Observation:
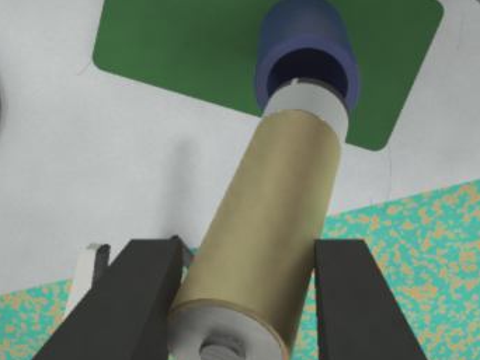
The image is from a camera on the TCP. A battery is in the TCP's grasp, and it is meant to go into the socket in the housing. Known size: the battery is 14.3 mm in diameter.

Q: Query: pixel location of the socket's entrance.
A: (307,86)
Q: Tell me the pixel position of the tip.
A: (308,113)
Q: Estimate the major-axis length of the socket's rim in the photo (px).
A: 81 px
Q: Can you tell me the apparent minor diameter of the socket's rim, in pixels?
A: 75 px
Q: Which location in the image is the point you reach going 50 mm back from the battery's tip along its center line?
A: (224,349)
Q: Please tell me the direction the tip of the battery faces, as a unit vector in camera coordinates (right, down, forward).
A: [0.21, -0.50, 0.84]
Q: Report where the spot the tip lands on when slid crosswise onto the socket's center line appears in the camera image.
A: (308,100)
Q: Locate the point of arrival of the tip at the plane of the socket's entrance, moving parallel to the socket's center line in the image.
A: (307,99)
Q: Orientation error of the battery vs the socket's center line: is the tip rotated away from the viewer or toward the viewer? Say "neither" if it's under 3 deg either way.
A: toward
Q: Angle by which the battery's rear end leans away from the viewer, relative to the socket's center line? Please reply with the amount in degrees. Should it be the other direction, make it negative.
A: 6
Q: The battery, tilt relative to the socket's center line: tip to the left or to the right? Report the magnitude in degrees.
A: right, 13 deg
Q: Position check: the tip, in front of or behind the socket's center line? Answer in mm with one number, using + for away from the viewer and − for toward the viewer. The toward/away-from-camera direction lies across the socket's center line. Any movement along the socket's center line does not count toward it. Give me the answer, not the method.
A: 2.5
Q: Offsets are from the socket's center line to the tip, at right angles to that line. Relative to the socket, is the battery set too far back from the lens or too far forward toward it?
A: Too far back from the lens, 2.5 mm.
